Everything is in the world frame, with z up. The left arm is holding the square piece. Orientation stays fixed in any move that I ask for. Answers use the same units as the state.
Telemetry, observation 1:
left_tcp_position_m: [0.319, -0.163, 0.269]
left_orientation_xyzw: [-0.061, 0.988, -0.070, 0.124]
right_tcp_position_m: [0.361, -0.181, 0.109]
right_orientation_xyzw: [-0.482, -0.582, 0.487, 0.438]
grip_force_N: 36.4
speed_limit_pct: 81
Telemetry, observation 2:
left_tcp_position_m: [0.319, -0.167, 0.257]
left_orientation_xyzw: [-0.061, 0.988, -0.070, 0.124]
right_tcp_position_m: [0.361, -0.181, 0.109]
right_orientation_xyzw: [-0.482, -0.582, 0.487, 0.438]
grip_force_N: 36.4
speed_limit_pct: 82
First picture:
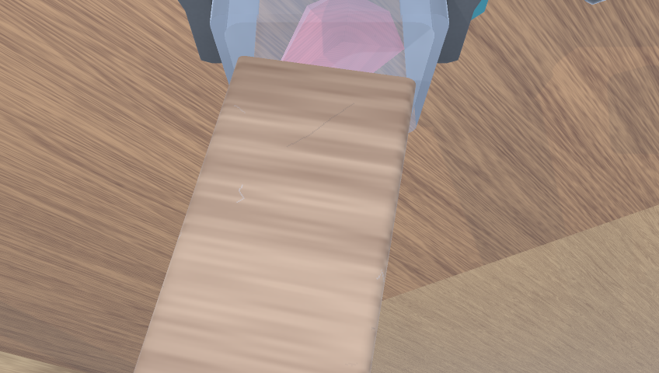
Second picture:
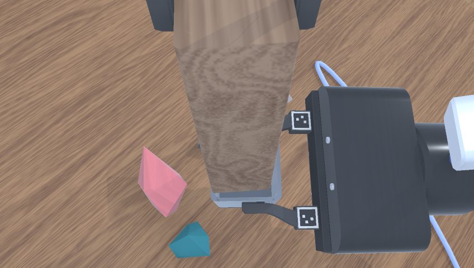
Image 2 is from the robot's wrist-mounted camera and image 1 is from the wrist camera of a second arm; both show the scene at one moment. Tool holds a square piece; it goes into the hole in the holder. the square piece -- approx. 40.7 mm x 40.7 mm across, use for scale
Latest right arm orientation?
[-0.482, -0.582, 0.487, 0.438]
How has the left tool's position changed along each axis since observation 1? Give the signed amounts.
[0.000, -0.004, -0.012]
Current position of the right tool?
[0.361, -0.181, 0.109]
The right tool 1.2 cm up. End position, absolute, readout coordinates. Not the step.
[0.361, -0.181, 0.121]
